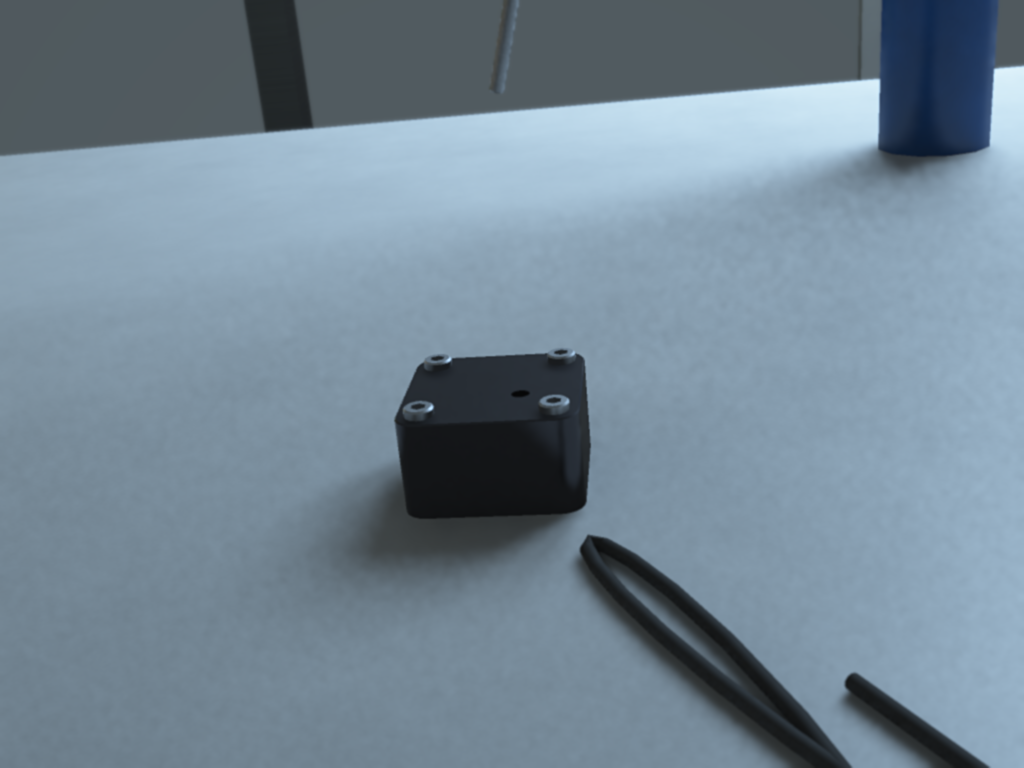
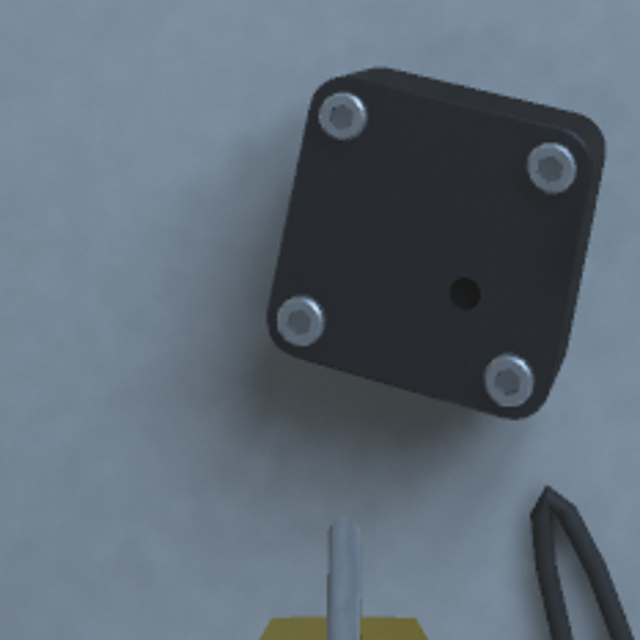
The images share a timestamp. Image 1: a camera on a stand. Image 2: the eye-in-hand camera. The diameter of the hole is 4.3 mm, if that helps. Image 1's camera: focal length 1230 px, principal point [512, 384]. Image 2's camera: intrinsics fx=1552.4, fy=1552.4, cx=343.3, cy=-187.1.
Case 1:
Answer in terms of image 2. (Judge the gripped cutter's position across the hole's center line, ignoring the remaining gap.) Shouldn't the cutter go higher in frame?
Yes
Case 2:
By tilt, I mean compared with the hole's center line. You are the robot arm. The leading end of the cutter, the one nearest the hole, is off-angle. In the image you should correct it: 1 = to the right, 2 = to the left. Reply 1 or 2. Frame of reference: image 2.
1
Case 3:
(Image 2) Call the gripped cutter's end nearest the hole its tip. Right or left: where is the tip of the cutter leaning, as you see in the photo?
left
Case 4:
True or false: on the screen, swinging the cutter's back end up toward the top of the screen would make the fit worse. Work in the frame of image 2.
False
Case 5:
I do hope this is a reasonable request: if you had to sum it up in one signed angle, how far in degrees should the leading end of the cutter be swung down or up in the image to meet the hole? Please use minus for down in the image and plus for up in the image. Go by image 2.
-6°
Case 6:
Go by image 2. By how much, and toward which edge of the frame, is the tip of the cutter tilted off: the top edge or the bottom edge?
6° toward the top edge
